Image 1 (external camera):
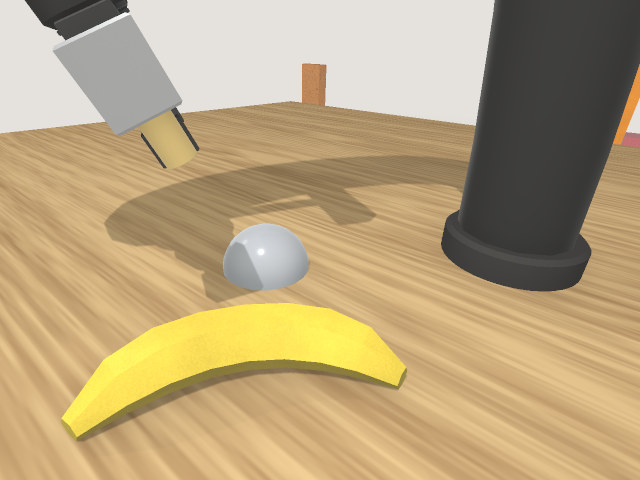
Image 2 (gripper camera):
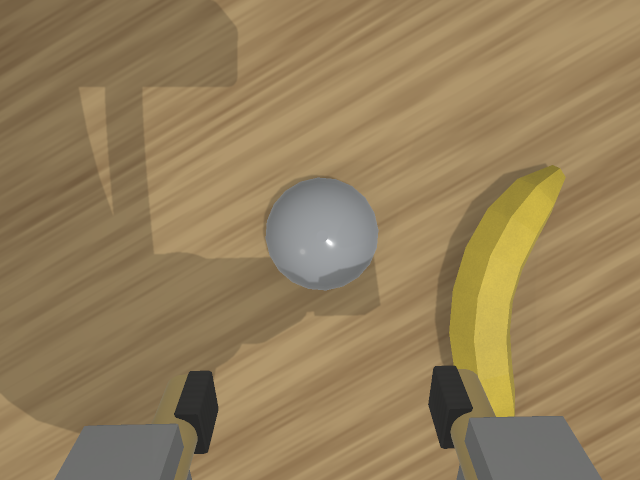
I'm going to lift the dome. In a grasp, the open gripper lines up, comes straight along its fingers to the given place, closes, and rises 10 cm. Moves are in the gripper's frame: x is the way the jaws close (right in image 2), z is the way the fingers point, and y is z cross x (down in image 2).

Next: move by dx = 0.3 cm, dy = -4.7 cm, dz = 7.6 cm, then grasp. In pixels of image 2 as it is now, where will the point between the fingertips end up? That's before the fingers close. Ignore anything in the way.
(324, 159)

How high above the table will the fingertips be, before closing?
3.3 cm

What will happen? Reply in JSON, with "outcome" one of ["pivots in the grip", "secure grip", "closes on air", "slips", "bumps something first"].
{"outcome": "closes on air"}

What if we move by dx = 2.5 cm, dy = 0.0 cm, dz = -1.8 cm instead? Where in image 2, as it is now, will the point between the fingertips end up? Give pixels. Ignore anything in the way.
(418, 439)

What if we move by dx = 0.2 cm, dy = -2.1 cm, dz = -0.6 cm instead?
(328, 348)

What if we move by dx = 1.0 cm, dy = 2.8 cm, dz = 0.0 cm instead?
(353, 448)

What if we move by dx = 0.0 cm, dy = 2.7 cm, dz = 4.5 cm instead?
(322, 351)

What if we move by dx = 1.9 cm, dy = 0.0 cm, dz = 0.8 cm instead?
(381, 366)

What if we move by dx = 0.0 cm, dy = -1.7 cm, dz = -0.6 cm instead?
(322, 358)

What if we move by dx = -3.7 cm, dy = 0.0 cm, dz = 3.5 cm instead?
(221, 317)
